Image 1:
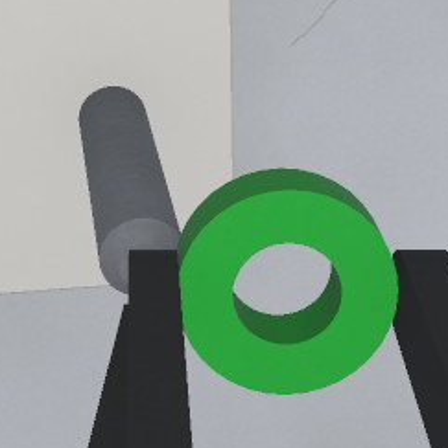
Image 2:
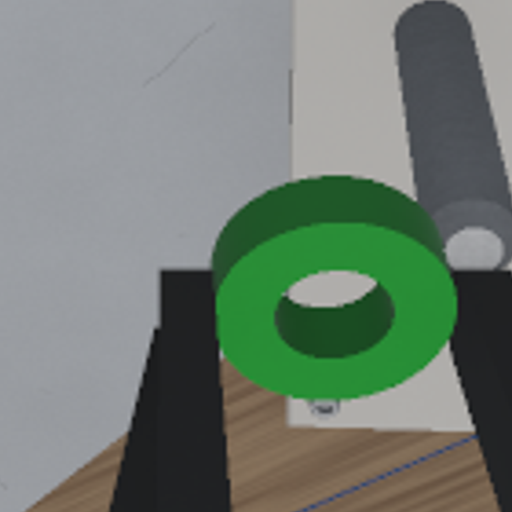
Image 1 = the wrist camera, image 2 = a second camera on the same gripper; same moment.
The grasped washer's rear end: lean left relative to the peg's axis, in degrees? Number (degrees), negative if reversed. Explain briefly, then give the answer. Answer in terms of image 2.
Leading end at (326, 265)
10 mm back along its center line: (338, 339)
If it were straight, that would be at (329, 333)
The difference has a component of 7.5 px right
At about 11.0 px/mm, that's 7.5 / 11.0 = 0.7 mm
Its rear end leans asin(0.7 / 10) = 4° that way, so its leading end points left
So: -4

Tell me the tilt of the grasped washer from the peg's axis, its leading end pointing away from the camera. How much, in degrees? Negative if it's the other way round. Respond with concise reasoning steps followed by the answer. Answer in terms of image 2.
Leading end at (326, 265)
10 mm back along its center line: (338, 339)
If it were straight, that would be at (329, 333)
The difference has a component of 7.6 px away from the camera
At about 8.57 px/mm, that's 7.6 / 8.57 = 0.9 mm
Its rear end leans asin(0.9 / 10) = 5° that way, so its leading end points towards the camera
So: -5
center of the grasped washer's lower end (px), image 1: (279, 266)
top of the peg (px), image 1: (144, 266)
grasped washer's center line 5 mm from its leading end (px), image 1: (284, 286)
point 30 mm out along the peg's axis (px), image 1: (179, 428)
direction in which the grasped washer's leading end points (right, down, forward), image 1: [0.00, -0.22, 0.98]
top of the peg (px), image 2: (473, 251)
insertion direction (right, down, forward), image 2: [0.08, -0.47, 0.88]
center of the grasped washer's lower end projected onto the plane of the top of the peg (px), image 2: (326, 249)
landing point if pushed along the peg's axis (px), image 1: (274, 255)
